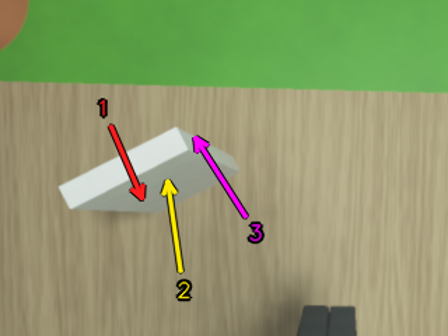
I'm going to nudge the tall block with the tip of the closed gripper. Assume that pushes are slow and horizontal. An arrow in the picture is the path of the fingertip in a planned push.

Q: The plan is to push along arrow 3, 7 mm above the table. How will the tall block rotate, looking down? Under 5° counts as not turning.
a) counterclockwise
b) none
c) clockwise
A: a
